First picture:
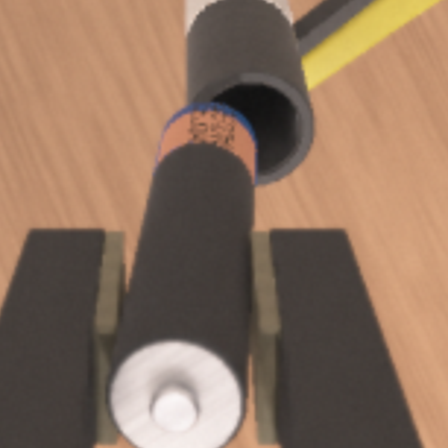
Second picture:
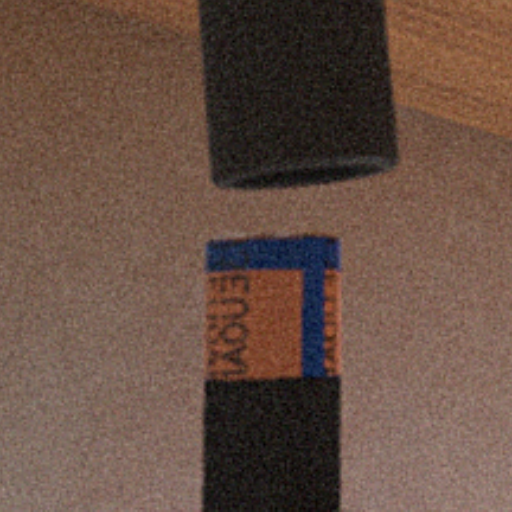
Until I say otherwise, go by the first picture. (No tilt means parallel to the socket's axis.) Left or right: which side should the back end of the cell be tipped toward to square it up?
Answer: Right

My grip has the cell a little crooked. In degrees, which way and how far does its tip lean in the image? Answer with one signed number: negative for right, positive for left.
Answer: -3.9°

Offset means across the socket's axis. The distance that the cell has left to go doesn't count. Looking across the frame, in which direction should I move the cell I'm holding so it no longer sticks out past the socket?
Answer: To the right.

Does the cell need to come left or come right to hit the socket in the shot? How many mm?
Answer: Right, 5 mm

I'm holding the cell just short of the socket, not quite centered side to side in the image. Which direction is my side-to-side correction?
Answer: Rightward.

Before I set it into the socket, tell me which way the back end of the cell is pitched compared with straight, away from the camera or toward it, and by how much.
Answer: Toward the camera by 3.5°

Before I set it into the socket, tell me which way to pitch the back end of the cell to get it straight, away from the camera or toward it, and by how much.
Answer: Away from the camera by 3.5°

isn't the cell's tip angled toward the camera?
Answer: no
